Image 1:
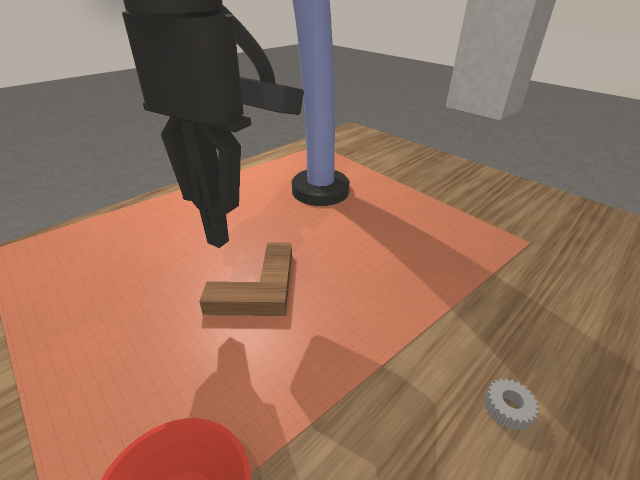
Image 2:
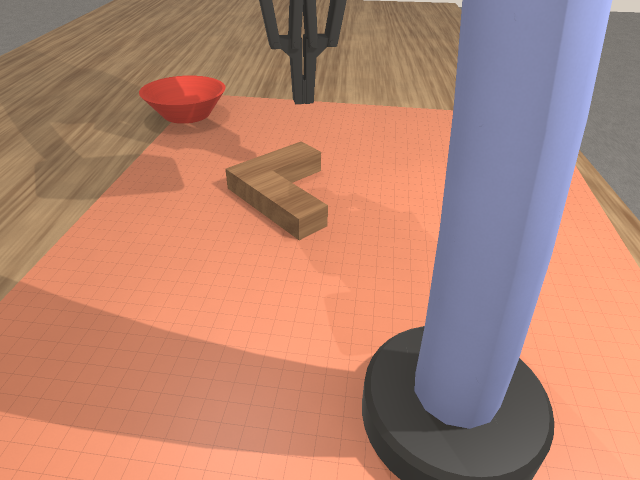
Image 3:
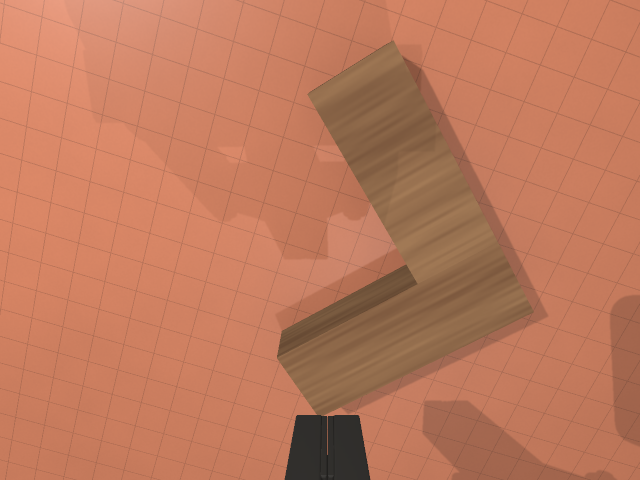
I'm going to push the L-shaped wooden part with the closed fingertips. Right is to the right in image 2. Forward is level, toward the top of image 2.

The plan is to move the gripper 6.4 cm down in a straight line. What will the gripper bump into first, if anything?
The L-shaped wooden part
